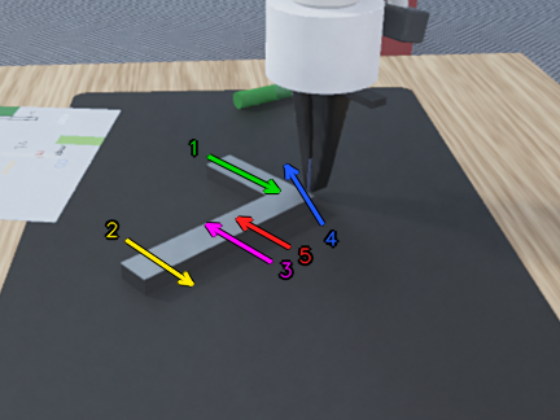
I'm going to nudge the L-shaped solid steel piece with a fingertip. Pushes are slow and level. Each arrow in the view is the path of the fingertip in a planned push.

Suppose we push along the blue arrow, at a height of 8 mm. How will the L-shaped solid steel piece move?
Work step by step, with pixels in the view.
The push goes from (322, 223) to (286, 166).
In the view, it goes mostly up.
The center of mass is at (232, 217).
The push's line passes right of the center of mass.
Pushing up, right of the center of mass, turns it counterclockwise.
Answer: It slides, and turns counterclockwise by about 20° (seen from above).
